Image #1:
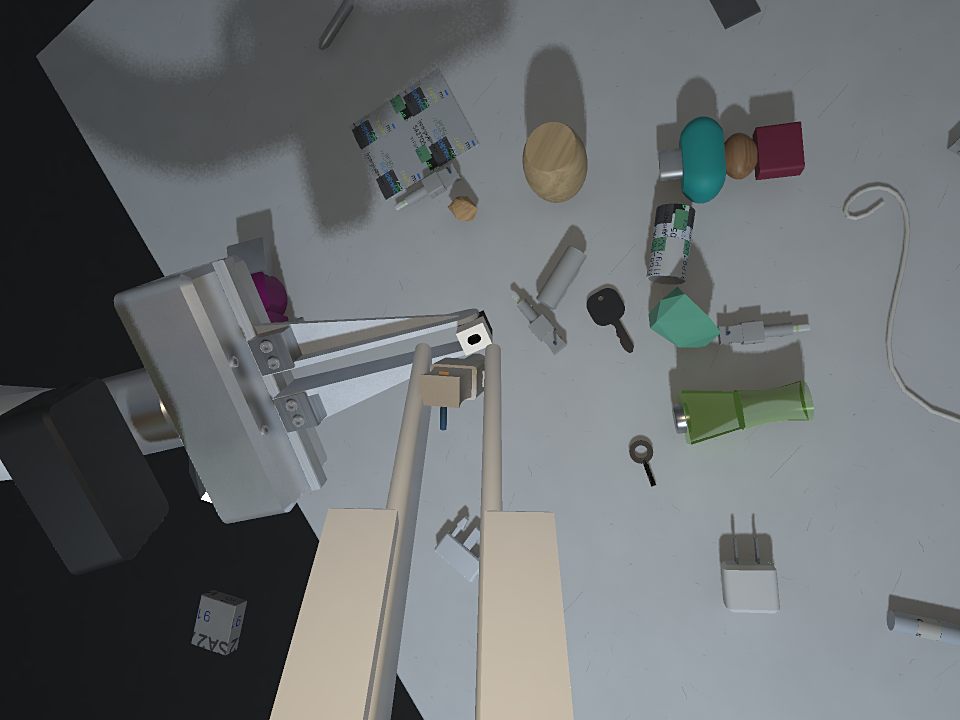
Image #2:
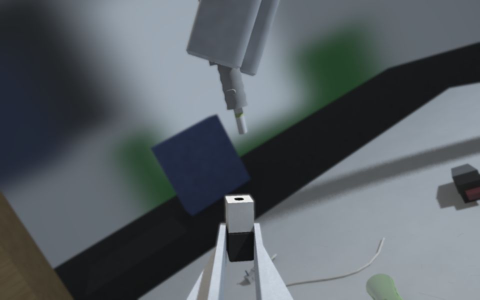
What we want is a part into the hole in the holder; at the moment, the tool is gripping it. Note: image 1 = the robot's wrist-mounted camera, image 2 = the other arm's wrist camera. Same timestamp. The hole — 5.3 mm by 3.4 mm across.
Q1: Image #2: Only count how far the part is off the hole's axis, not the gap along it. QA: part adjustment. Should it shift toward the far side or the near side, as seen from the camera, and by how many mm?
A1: Near side, 4.0 mm

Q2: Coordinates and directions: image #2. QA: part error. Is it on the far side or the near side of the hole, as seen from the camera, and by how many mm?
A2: Far side, 4.0 mm

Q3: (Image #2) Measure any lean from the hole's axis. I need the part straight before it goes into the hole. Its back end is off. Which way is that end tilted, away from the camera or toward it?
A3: Toward the camera.

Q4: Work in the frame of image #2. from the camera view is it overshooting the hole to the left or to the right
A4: to the right

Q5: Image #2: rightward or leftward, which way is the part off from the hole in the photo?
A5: rightward

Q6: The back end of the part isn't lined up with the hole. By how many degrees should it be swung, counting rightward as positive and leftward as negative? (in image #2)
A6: +11.6°

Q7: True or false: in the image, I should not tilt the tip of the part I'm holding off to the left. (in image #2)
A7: False
